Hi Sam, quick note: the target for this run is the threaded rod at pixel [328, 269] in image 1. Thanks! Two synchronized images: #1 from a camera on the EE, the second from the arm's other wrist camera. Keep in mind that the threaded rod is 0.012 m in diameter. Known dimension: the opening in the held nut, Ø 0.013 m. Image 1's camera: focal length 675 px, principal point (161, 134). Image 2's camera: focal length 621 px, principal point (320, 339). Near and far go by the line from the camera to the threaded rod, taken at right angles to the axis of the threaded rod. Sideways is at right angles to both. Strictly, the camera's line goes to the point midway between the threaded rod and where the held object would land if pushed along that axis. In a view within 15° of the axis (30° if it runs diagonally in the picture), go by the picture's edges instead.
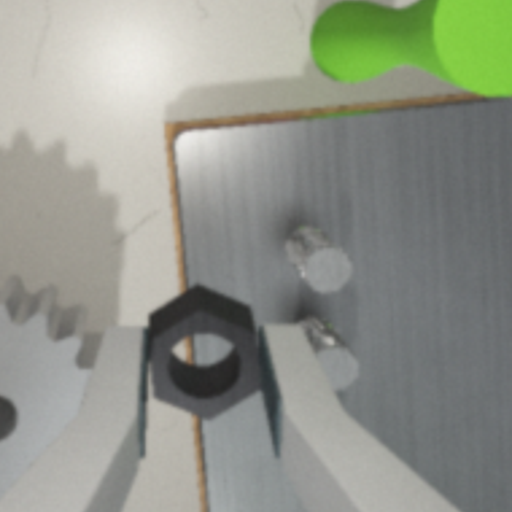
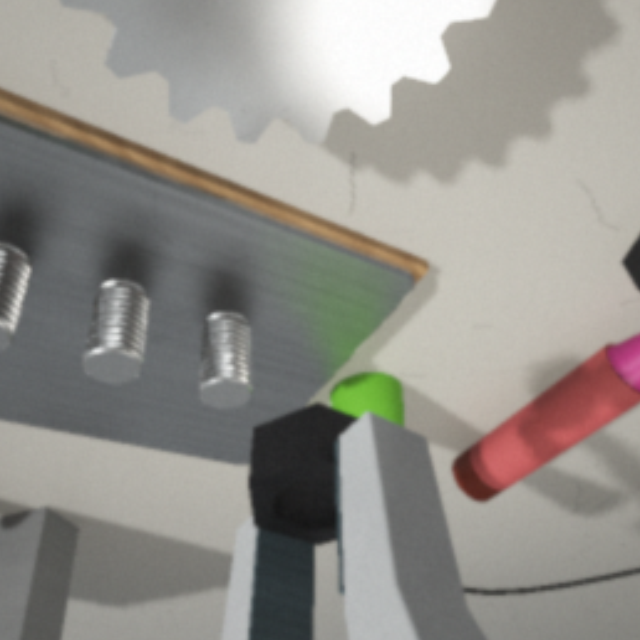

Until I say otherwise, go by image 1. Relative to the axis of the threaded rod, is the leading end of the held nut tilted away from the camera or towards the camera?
towards
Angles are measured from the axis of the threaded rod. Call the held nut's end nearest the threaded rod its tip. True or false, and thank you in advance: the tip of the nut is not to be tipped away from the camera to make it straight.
False
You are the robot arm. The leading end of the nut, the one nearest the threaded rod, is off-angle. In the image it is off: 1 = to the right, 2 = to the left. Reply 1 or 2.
1
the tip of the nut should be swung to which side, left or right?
left
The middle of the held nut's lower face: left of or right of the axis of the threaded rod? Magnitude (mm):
left, 30.2 mm
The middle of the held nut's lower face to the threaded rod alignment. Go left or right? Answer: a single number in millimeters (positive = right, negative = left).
30.2
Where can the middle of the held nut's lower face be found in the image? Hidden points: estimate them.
(201, 335)
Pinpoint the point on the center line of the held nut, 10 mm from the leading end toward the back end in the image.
(204, 366)
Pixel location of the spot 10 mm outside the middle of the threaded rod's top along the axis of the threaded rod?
(341, 283)
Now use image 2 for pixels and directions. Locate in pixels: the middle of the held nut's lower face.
(318, 448)
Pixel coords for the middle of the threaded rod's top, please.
(225, 394)
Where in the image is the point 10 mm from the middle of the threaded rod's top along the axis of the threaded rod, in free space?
(225, 433)
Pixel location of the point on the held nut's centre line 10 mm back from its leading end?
(318, 504)
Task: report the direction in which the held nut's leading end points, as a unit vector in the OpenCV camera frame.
[0.00, -0.68, 0.74]
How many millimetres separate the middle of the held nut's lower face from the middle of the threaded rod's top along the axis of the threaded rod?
32.0 mm
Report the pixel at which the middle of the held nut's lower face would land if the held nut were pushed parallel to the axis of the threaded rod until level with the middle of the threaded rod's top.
(302, 299)
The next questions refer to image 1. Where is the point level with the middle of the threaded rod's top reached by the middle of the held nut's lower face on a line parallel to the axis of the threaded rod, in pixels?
(187, 281)
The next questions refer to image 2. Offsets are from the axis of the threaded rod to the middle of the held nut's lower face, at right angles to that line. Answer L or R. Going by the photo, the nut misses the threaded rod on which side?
R
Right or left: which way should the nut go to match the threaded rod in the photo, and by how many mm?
Left, 16.4 mm
